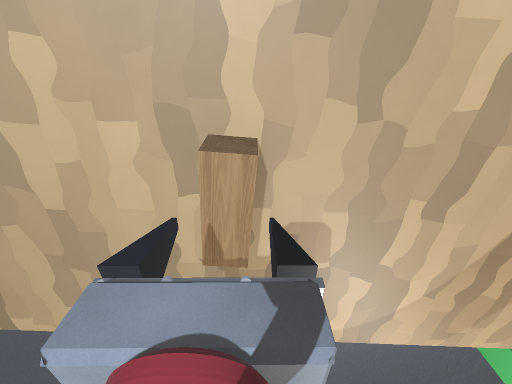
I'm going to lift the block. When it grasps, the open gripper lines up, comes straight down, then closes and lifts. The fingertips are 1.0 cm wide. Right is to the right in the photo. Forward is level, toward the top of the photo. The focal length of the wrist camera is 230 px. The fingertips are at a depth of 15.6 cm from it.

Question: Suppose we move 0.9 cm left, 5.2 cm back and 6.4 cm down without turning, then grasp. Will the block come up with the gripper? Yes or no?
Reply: Yes

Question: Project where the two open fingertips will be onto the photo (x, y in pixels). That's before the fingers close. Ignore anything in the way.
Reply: (195, 225) and (255, 225)

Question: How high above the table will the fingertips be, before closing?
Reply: 4.2 cm
